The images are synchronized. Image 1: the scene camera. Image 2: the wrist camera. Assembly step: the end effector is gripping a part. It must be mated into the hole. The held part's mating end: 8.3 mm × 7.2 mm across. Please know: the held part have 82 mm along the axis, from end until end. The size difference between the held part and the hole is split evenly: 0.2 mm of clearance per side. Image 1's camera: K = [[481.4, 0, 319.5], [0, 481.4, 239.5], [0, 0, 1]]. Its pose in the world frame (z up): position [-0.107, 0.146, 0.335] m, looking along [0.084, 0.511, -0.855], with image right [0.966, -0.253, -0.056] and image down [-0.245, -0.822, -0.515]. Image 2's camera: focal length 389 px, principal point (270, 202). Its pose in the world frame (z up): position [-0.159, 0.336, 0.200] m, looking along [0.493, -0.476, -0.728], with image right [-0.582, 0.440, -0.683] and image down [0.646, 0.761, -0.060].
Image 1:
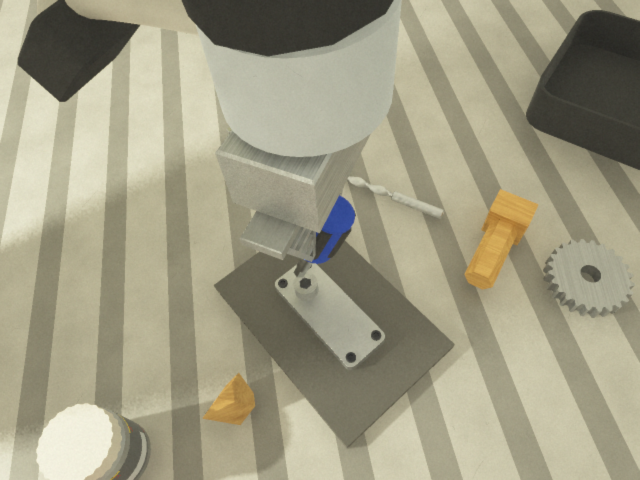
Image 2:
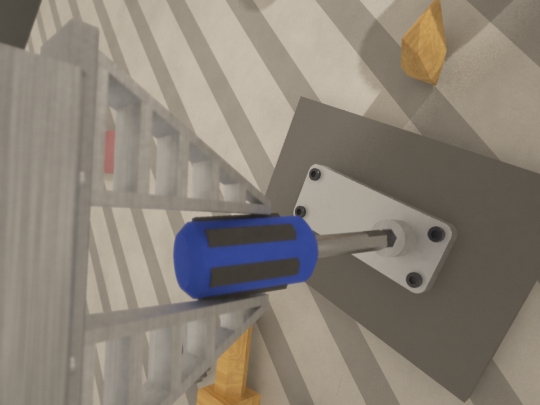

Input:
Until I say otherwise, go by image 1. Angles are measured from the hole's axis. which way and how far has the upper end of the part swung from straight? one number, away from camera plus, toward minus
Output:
-7°

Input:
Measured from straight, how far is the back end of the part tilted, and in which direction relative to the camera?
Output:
7°, toward the camera

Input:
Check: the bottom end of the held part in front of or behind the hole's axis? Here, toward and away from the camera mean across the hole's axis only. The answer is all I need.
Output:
Behind

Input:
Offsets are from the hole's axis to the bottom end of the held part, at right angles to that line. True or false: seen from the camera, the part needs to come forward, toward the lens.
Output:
True

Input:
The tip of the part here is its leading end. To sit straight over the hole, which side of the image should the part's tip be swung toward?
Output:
Right

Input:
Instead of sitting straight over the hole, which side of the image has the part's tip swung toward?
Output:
Left
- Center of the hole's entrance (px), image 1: (305, 282)
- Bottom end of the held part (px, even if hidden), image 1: (299, 272)
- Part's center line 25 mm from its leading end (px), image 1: (308, 256)
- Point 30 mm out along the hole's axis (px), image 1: (301, 261)
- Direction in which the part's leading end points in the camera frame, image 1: [-0.26, 0.45, 0.85]
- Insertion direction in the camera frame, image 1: [0.06, 0.51, 0.86]
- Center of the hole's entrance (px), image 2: (386, 238)
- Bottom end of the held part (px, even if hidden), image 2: (381, 239)
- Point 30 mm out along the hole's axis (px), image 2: (349, 238)
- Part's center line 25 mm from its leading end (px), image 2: (331, 245)
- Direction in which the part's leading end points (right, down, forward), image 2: [0.87, -0.03, 0.49]
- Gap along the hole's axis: 11.5 mm
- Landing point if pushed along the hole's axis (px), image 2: (394, 239)
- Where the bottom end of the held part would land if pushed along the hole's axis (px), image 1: (301, 280)
